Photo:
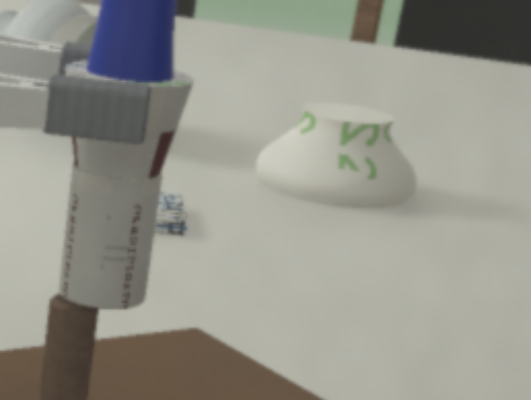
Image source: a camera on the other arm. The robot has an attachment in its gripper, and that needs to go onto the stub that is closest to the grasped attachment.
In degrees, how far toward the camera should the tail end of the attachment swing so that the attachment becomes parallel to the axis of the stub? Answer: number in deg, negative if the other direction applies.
0
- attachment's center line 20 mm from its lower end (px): (116, 176)
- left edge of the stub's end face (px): (54, 296)
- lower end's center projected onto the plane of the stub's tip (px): (100, 301)
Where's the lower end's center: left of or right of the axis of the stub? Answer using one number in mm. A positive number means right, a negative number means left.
+4
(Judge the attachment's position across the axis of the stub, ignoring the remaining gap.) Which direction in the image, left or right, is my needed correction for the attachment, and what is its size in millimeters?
Left, 4 mm
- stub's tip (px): (74, 298)
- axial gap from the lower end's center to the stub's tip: 1 mm
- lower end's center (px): (101, 295)
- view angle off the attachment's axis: 72°
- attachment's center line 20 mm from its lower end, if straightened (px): (116, 176)
